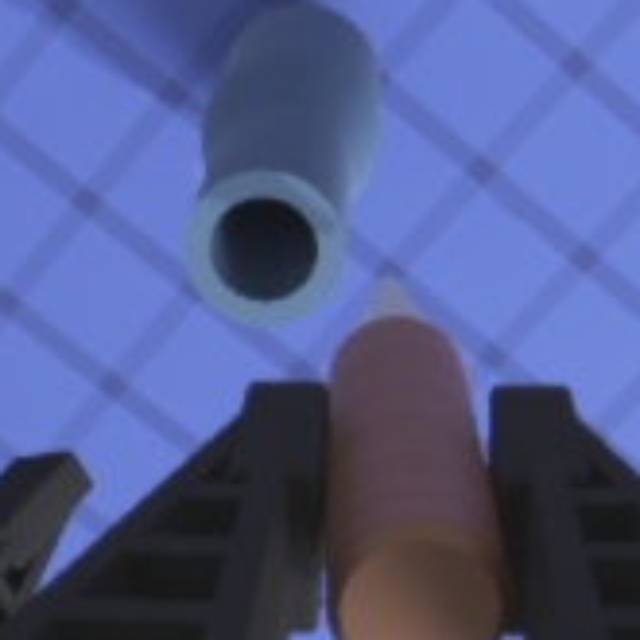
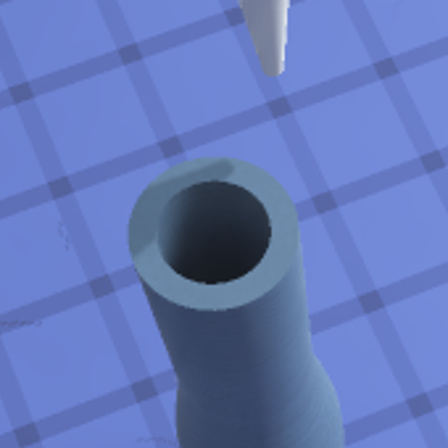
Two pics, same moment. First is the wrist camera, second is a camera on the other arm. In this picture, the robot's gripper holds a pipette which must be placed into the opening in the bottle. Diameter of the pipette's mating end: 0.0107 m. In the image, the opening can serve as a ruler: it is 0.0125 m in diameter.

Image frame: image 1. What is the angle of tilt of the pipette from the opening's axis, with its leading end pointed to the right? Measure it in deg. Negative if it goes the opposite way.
-1

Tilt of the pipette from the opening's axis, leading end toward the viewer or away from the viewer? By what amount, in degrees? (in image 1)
2° away

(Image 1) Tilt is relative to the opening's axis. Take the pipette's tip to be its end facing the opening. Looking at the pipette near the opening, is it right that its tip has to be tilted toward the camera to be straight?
Yes

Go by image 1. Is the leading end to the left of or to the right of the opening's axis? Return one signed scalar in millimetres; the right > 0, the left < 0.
+14.2

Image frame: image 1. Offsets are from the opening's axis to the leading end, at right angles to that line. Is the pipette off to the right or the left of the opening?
It's off to the right.
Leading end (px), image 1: (388, 285)
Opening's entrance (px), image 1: (263, 249)
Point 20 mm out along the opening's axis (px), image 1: (250, 309)
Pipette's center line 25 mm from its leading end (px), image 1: (395, 363)
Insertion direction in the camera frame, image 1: [-0.08, -0.34, 0.94]
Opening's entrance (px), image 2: (213, 232)
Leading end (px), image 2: (272, 68)
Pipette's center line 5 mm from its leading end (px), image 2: (267, 30)
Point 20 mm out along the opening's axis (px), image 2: (184, 108)
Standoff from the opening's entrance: 10.1 mm
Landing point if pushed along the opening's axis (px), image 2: (280, 132)
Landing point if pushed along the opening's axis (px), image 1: (388, 256)
